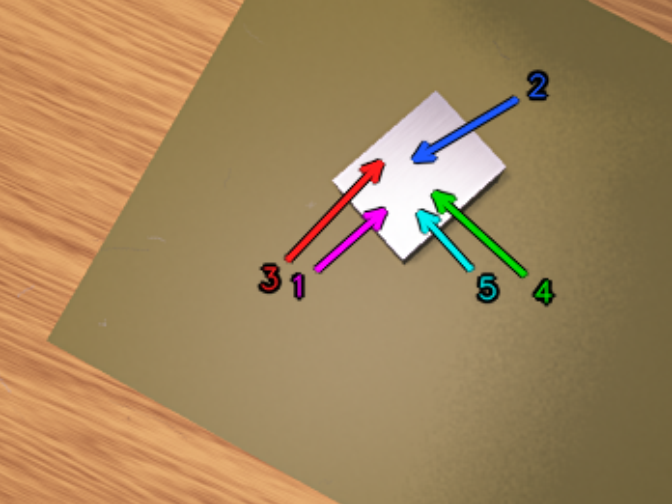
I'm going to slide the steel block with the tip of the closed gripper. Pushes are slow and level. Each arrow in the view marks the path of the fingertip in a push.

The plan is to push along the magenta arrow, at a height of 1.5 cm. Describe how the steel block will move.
It slides along with almost no turn.
